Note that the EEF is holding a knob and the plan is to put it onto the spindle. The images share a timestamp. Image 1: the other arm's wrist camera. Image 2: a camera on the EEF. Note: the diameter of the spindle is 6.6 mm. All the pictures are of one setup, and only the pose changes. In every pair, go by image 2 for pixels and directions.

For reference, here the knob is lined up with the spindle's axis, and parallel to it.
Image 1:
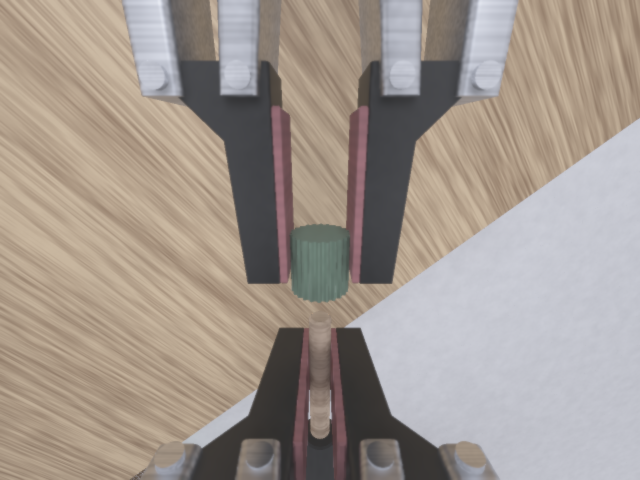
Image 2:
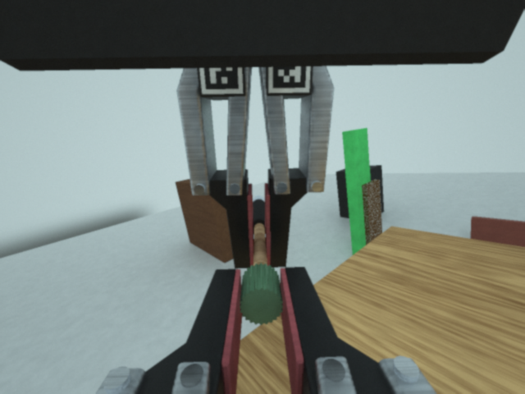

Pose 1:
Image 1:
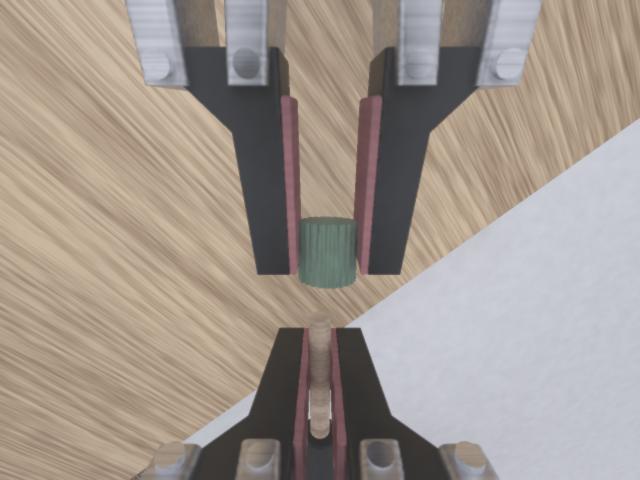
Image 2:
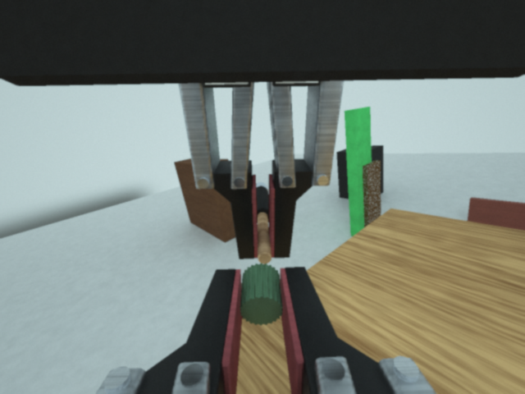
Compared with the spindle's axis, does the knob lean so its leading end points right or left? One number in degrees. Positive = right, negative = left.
+1.1
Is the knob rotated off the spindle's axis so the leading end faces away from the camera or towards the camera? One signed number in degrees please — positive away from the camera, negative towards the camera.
-7.4
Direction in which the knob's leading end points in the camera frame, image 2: [-0.01, -0.46, 0.89]
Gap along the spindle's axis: 12 mm

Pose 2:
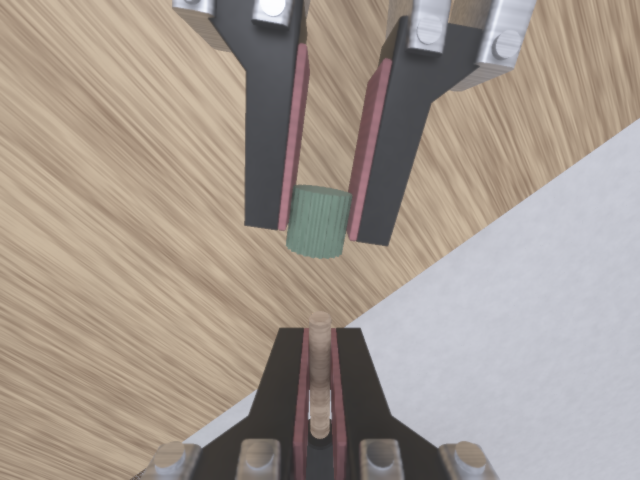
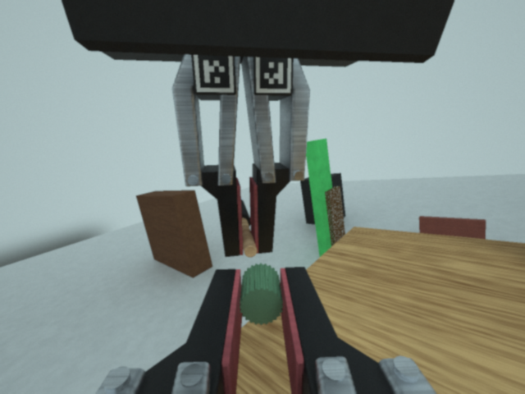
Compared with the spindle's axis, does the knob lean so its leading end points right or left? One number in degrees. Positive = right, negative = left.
+9.0
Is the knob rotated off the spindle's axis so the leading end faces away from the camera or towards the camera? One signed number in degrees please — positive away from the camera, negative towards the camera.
-0.6
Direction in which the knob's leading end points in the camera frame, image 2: [-0.02, -0.26, 0.96]
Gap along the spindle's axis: 20 mm

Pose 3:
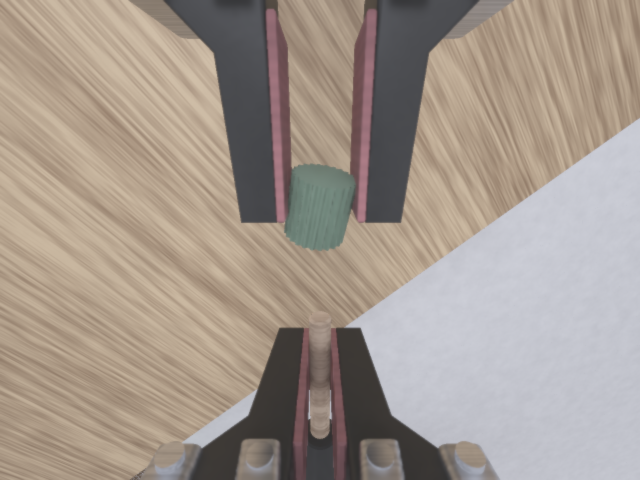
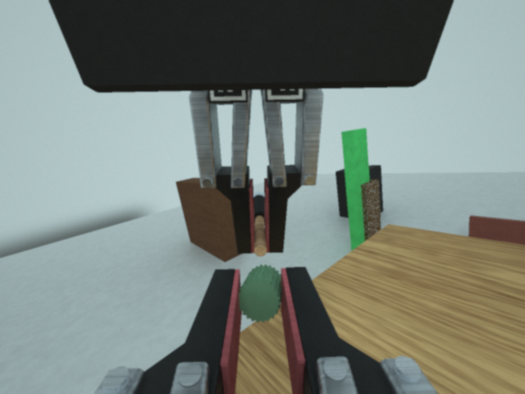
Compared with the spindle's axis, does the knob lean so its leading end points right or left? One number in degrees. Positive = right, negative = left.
+10.1
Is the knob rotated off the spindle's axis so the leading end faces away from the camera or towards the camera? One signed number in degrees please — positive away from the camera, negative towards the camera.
+12.8
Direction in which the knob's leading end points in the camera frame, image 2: [0.16, -0.05, 0.99]
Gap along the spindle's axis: 25 mm

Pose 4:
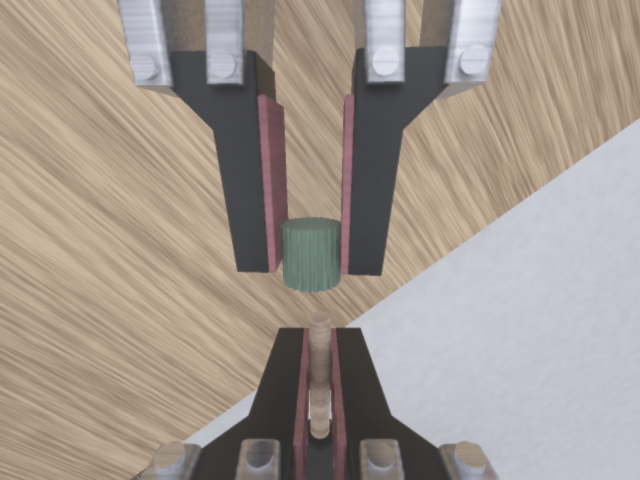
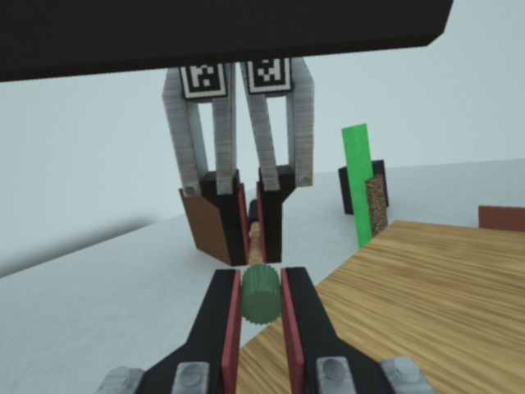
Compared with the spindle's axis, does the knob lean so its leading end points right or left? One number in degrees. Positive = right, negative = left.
-0.4
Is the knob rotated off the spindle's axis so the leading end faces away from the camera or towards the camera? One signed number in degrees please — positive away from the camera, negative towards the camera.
-3.3
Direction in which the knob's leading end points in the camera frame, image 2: [-0.03, -0.31, 0.95]
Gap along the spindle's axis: 12 mm

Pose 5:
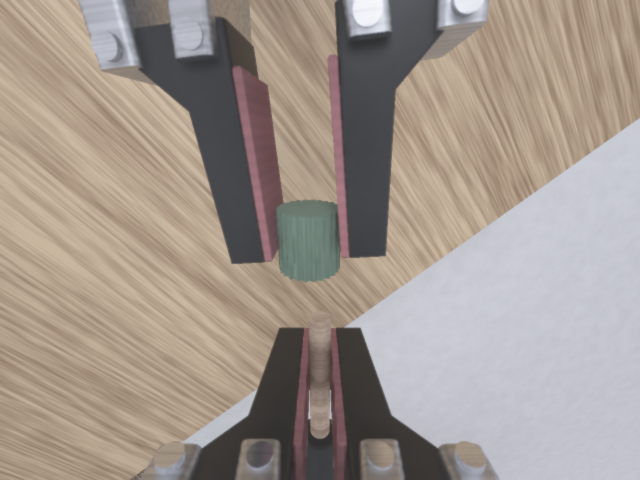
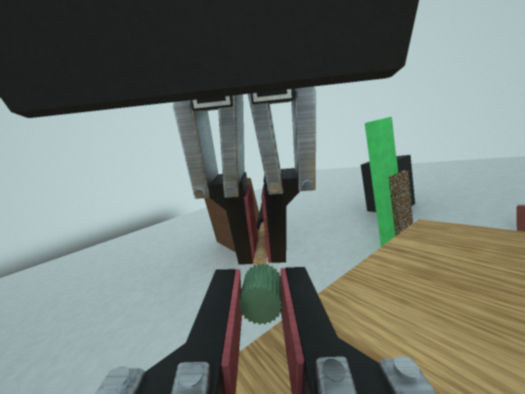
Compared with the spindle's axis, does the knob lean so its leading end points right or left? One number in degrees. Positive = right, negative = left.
+0.4
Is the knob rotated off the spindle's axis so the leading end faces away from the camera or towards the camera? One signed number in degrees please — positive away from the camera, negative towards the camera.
+2.5
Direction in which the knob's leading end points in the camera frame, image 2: [0.07, -0.23, 0.97]
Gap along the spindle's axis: 17 mm
